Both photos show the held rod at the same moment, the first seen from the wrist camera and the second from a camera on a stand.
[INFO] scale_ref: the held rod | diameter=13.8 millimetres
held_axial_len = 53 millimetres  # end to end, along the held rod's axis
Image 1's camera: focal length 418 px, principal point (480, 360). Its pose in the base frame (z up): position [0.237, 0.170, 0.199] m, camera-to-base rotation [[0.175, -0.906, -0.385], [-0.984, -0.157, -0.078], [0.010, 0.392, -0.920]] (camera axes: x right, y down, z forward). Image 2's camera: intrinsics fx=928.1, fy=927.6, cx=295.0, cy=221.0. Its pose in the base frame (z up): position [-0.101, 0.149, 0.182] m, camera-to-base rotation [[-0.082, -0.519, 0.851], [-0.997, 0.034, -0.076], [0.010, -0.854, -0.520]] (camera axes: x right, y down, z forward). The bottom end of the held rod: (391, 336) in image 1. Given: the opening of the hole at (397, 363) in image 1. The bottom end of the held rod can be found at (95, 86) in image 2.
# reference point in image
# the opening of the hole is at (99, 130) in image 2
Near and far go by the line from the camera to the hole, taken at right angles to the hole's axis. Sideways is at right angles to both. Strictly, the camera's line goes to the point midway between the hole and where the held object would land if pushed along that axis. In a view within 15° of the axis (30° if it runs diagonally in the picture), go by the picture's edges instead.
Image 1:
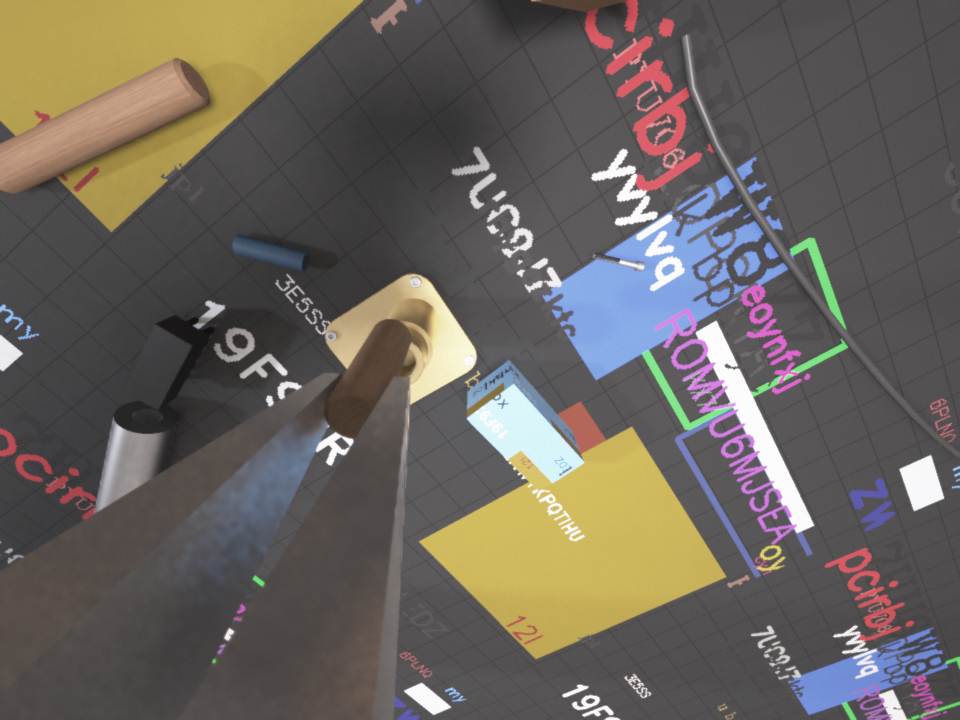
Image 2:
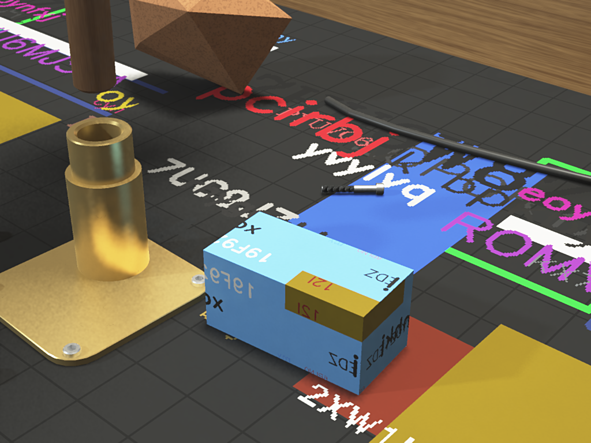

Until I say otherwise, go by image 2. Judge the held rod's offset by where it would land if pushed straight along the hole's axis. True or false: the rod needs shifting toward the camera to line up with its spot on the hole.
True
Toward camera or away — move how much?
14.1 mm toward the camera.
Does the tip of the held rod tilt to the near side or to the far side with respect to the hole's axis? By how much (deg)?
Far side, 1°
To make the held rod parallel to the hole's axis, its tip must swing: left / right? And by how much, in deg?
Right, 1°
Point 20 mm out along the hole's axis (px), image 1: (386, 387)
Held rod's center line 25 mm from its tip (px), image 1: (377, 366)
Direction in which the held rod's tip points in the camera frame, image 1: [-0.02, -0.40, 0.92]
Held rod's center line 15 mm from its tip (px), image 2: (91, 42)
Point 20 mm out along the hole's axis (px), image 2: (92, 71)
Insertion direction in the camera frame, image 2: [-0.01, 0.85, 0.52]
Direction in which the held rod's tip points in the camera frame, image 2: [-0.03, 0.85, 0.53]
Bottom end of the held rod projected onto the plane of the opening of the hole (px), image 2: (98, 112)
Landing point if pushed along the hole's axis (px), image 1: (396, 328)
